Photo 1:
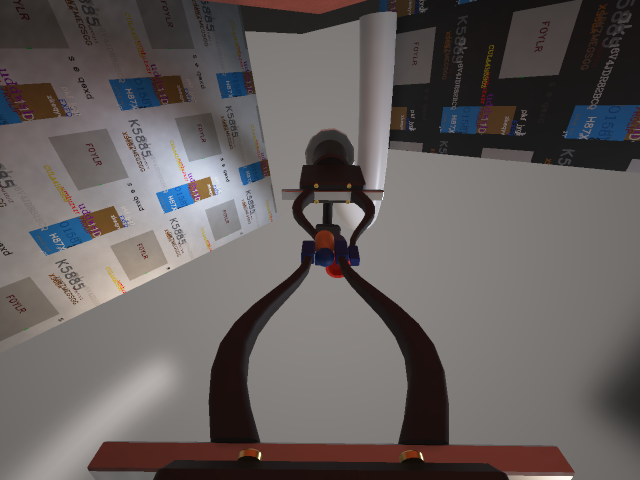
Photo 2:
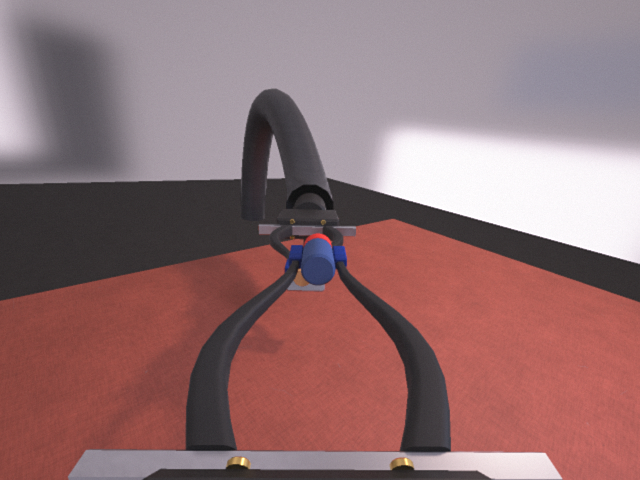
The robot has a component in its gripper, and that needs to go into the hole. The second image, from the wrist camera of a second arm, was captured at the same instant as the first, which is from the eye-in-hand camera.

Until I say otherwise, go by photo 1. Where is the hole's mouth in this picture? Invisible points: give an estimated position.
(338, 267)
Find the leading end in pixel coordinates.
(324, 238)
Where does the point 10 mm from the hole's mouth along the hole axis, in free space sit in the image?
(338, 275)
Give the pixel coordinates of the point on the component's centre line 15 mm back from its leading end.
(324, 249)
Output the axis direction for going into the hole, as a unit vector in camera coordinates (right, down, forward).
[0.01, -0.47, 0.88]
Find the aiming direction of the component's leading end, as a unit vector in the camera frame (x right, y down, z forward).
[0.01, -0.47, 0.88]
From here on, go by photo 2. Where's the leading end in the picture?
(302, 278)
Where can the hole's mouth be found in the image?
(317, 246)
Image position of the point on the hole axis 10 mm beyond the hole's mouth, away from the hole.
(317, 242)
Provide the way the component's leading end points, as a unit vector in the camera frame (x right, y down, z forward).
[0.01, 0.32, -0.95]
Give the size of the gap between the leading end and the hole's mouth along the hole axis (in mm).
2.4
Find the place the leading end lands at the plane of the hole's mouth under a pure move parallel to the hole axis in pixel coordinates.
(302, 280)
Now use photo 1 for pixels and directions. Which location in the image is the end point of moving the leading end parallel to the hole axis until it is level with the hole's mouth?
(324, 237)
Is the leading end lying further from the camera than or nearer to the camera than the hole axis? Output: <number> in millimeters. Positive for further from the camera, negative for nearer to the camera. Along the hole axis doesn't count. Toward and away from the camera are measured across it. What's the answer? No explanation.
-23.9
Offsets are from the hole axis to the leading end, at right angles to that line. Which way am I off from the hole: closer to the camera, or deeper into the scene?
Closer to the camera.
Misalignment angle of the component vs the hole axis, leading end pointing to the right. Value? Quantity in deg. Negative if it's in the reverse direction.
0.0
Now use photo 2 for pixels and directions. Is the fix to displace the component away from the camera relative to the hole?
No
